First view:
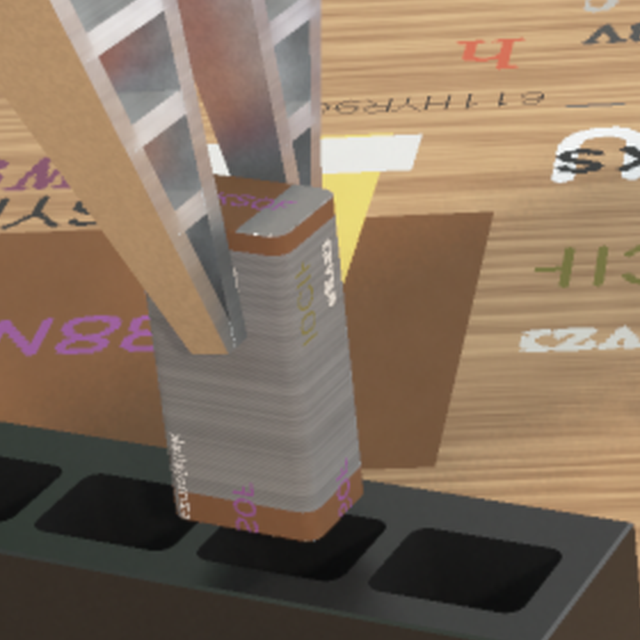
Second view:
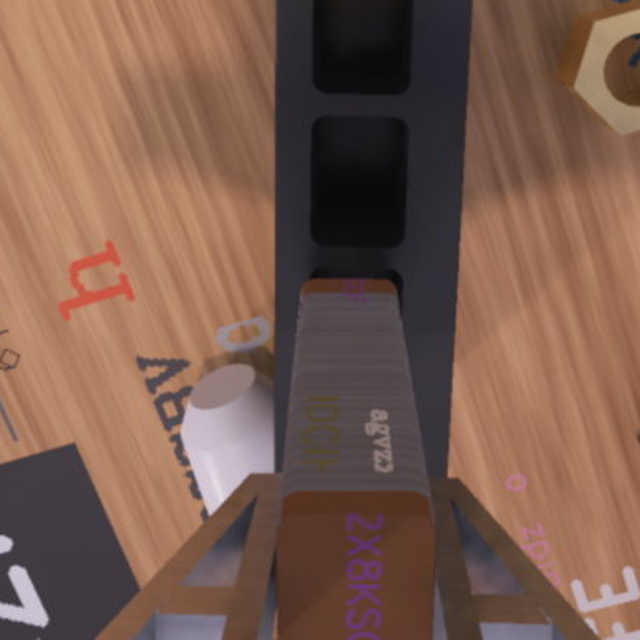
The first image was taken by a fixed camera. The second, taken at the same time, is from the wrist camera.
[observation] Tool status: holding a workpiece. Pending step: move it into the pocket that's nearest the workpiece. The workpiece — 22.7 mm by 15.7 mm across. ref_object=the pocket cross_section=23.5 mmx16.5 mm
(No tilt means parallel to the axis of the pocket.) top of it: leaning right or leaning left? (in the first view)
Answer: right

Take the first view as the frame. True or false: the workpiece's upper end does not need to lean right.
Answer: true

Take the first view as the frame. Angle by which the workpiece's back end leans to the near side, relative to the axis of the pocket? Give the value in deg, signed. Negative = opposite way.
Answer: -1
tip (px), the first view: (270, 503)
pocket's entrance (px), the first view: (291, 539)
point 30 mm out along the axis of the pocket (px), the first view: (260, 351)
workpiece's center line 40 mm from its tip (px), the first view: (238, 240)
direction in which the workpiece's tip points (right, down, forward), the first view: [0.04, 0.88, 0.48]
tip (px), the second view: (348, 340)
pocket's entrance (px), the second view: (354, 329)
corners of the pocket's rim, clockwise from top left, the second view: (309, 265), (403, 268), (399, 390), (307, 387)
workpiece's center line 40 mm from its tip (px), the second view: (354, 561)
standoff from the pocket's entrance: 6 mm
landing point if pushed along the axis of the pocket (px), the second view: (349, 320)
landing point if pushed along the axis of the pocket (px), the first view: (277, 541)

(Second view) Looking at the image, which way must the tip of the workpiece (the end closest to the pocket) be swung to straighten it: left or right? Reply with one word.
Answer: right

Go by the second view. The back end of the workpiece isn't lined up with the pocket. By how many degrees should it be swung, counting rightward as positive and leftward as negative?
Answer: -2°
